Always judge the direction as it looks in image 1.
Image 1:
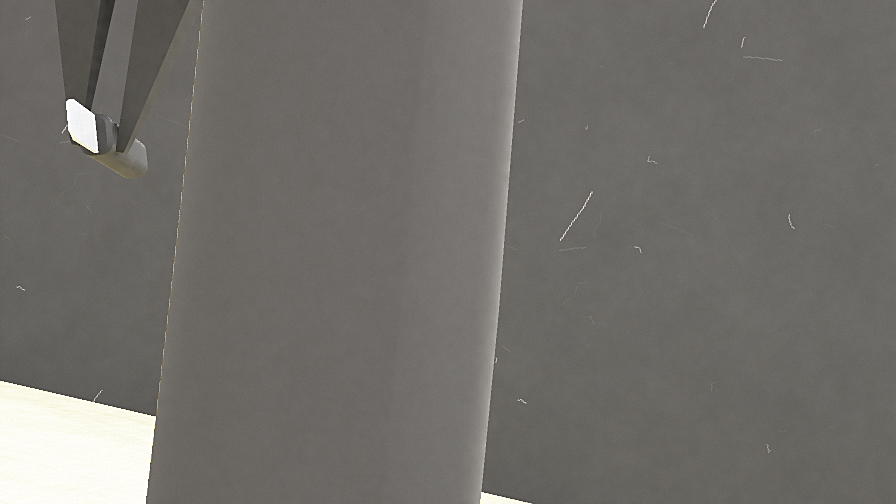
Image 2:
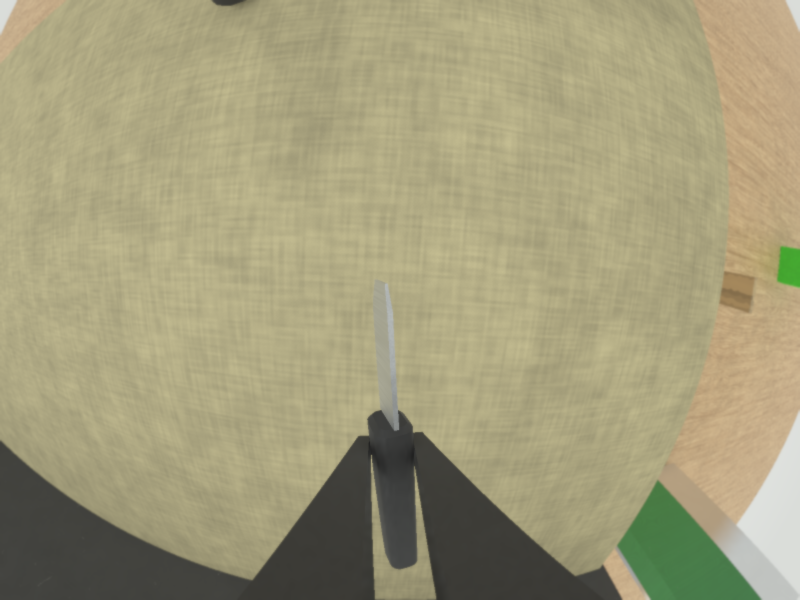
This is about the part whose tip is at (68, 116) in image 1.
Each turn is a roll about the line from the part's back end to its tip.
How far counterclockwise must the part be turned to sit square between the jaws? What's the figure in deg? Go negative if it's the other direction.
-16
